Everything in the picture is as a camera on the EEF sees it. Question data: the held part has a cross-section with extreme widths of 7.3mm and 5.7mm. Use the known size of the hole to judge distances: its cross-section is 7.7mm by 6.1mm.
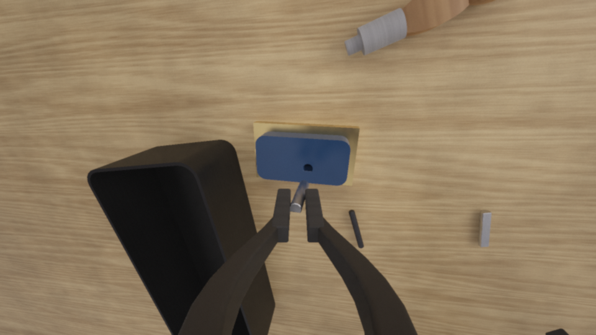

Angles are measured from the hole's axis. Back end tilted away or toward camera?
toward
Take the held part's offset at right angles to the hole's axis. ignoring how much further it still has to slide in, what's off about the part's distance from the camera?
it's too far
